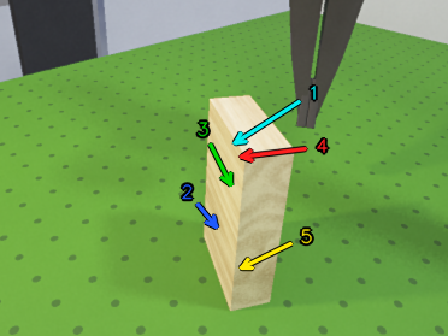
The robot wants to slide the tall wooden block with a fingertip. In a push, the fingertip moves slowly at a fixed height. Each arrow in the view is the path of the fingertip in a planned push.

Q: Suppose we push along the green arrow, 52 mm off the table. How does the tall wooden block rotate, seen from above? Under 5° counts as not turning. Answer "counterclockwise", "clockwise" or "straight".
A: straight
